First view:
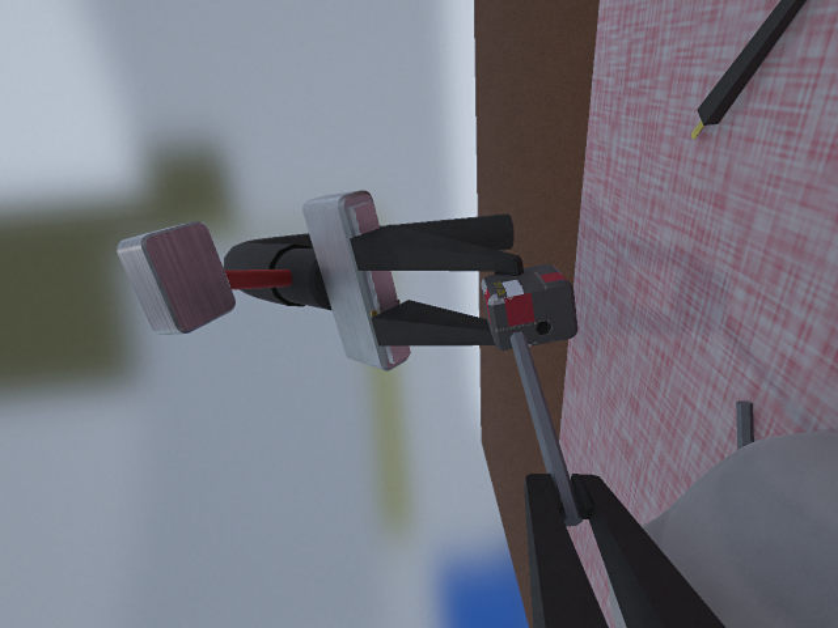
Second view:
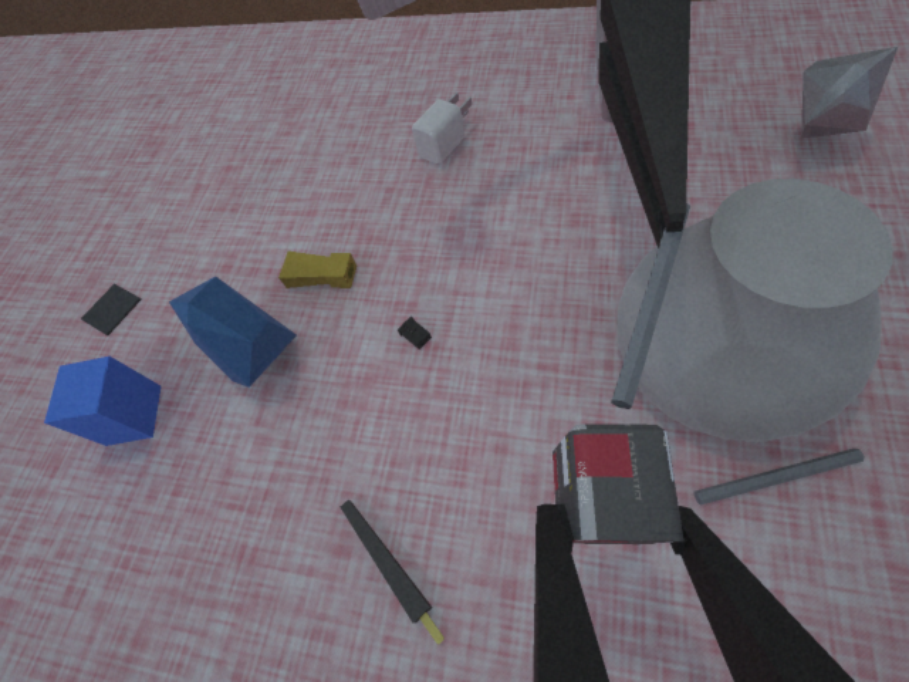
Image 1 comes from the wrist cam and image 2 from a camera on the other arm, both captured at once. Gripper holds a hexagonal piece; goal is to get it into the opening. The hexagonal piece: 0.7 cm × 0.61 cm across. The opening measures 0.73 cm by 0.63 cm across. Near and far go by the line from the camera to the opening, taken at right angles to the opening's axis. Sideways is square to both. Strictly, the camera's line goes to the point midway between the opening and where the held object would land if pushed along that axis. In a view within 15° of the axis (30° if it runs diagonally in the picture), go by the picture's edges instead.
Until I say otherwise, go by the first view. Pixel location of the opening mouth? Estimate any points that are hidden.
[543, 328]
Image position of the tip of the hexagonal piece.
[517, 337]
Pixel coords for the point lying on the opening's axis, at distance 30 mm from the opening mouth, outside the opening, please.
[561, 356]
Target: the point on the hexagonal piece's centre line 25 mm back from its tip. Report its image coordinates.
[530, 380]
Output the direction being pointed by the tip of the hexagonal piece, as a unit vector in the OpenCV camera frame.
[-0.05, -0.66, 0.75]
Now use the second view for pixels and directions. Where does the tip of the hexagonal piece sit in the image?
[621, 404]
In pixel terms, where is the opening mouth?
[618, 439]
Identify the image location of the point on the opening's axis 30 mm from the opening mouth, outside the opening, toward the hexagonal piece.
[609, 356]
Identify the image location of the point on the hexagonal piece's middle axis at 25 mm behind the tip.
[641, 337]
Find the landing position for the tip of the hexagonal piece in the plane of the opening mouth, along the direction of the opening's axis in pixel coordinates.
[624, 430]
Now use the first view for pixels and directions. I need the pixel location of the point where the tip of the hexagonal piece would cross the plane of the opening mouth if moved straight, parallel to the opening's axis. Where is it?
[514, 330]
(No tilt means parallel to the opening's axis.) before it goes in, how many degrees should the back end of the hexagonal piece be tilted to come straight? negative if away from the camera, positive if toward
+20.7°
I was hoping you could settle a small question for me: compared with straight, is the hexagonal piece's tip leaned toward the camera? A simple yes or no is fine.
Yes
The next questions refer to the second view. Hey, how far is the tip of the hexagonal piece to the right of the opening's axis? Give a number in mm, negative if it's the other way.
2.0
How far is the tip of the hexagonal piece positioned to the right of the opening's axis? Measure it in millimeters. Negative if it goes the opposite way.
2.0
